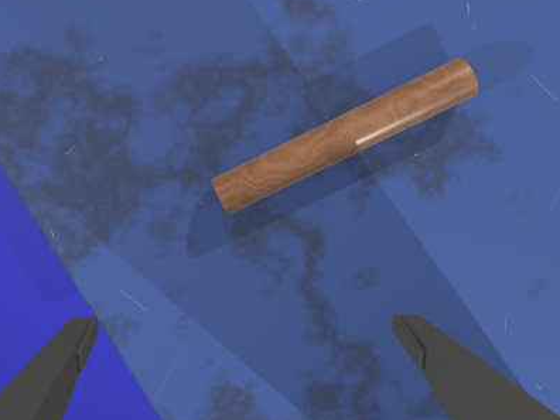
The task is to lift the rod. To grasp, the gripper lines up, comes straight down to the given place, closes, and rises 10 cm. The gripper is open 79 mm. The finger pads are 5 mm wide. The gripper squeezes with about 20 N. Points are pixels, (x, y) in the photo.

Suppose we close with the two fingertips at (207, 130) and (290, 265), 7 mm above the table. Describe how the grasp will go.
It's held firmly, and lifts cleanly.
